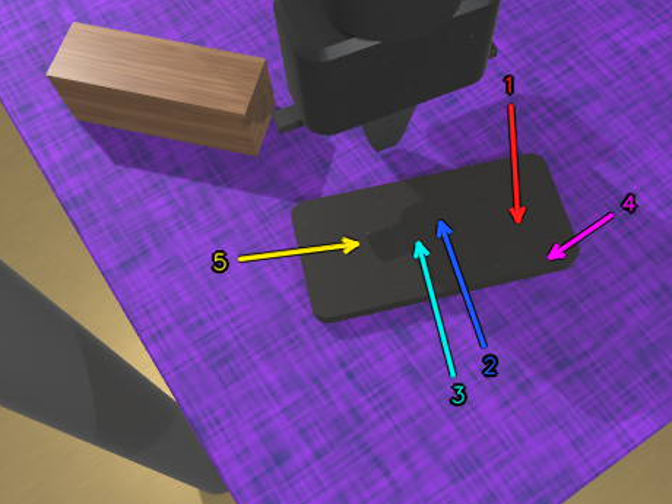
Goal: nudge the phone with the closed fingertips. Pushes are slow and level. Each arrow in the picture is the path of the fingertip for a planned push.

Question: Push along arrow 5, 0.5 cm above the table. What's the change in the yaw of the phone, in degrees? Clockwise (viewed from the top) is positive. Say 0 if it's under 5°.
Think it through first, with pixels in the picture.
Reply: The push goes from (240, 259) to (356, 244).
In the picture, it goes mostly right.
The center of mass is at (432, 235).
The push's line passes through the center of mass.
Pushing right, through the center of mass, slides it with almost no turn.
Answer: 0
